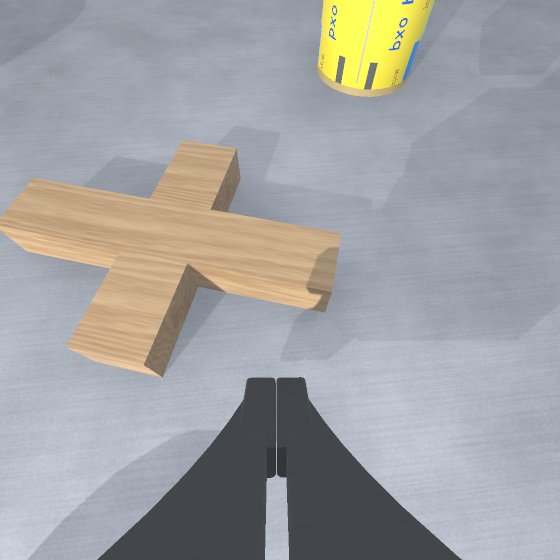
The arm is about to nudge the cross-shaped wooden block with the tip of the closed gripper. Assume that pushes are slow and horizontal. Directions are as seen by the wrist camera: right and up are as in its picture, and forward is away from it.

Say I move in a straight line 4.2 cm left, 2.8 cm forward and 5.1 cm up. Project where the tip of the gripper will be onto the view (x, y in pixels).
(180, 249)

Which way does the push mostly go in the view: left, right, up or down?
up

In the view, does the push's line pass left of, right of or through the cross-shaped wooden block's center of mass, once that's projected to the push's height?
Through it

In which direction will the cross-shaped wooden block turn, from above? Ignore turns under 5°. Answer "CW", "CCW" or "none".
none

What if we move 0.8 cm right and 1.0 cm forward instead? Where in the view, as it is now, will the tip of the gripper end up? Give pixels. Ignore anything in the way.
(298, 380)
